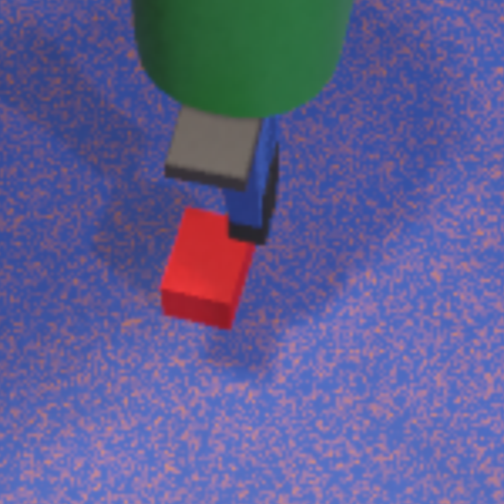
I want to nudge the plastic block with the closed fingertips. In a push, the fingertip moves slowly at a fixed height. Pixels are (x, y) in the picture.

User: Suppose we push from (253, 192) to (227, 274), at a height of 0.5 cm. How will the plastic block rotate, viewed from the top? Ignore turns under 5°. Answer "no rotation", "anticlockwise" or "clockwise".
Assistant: clockwise
